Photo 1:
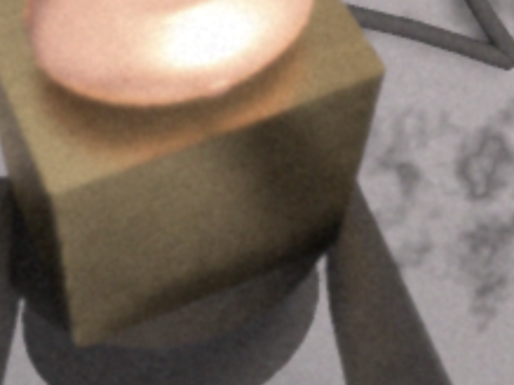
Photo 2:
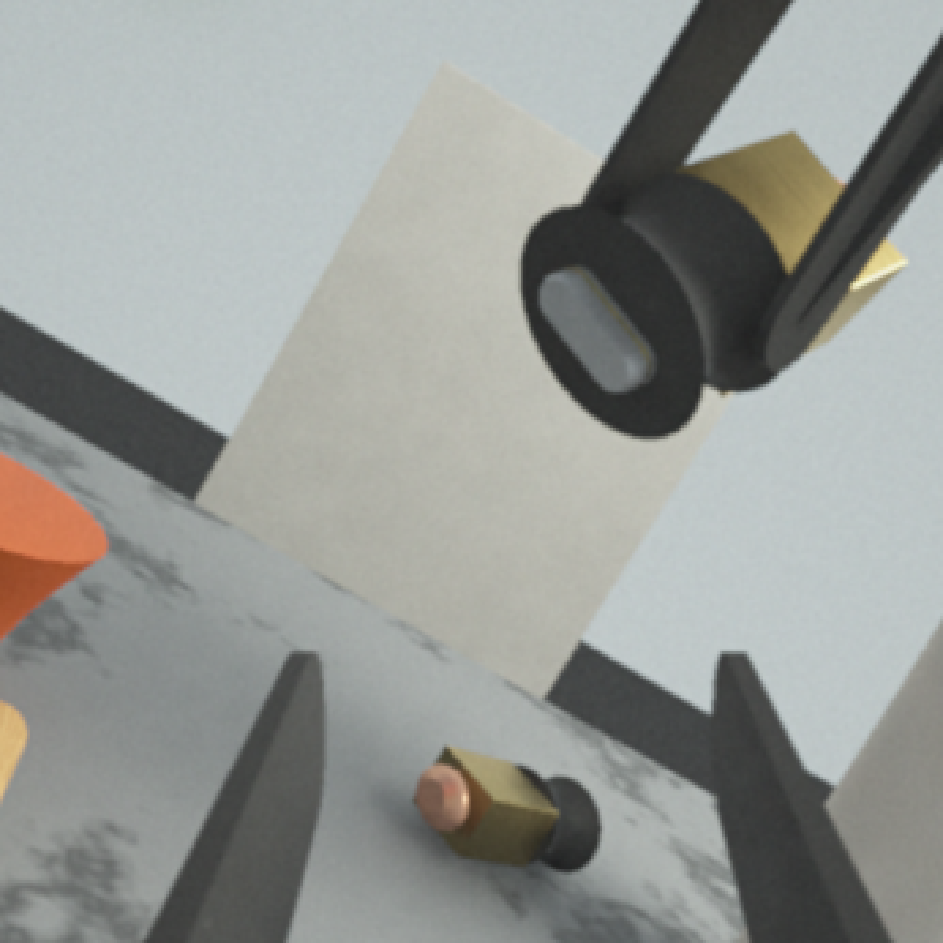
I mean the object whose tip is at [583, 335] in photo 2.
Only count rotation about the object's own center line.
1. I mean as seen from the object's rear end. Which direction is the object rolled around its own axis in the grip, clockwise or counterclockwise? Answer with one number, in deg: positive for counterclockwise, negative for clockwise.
23.4
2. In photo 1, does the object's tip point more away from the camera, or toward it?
Away
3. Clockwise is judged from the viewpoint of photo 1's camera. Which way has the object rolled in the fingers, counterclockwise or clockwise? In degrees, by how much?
Counterclockwise, 23.4°
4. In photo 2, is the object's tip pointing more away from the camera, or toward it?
Toward
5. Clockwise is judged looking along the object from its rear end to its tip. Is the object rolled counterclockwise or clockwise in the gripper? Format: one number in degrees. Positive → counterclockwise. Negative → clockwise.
23.4
